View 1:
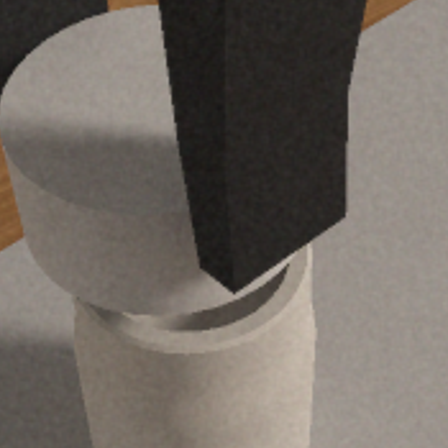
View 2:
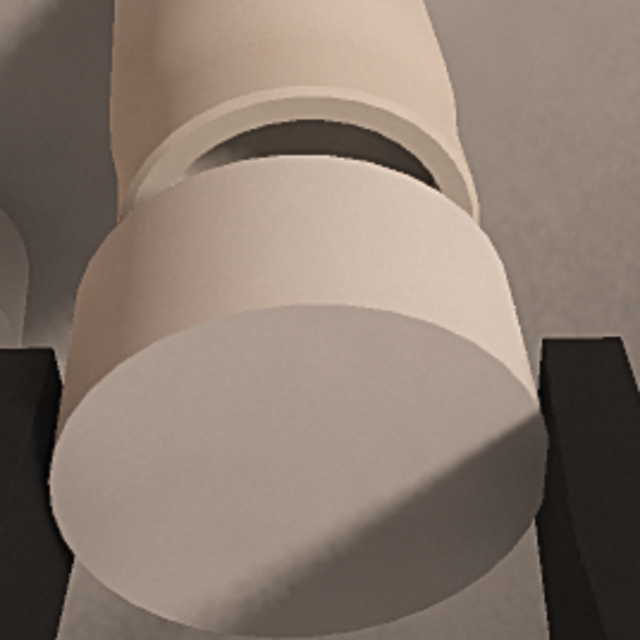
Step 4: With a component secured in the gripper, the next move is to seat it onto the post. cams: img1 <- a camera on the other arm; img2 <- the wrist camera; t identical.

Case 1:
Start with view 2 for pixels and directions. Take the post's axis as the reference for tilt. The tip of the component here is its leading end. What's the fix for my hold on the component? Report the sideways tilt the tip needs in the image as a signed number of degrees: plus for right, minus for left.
-3°
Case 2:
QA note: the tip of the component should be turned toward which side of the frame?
Left
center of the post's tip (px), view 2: [302, 244]
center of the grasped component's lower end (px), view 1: [168, 204]
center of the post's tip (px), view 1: [189, 250]
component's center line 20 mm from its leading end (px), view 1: [157, 117]
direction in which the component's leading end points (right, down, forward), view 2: [-0.11, -0.61, 0.78]
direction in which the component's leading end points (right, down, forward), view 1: [0.03, 0.66, 0.75]
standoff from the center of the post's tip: 12.6 mm
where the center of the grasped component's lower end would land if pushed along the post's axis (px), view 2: [287, 262]
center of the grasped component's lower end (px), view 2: [296, 331]
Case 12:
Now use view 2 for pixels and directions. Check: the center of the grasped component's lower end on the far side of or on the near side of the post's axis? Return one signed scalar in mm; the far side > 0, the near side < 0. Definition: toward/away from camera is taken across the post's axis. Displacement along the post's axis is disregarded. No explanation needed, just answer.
+2.4
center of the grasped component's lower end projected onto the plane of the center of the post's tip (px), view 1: [171, 251]
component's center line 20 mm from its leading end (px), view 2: [304, 463]
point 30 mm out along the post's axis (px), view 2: [329, 425]
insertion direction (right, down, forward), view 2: [-0.16, -0.61, 0.78]
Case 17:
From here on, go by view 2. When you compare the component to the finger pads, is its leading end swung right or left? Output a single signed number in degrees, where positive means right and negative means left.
-5
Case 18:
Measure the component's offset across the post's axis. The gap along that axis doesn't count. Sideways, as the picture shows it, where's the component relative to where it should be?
Too far left
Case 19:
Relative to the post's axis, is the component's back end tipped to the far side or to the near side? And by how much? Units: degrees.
0 degrees
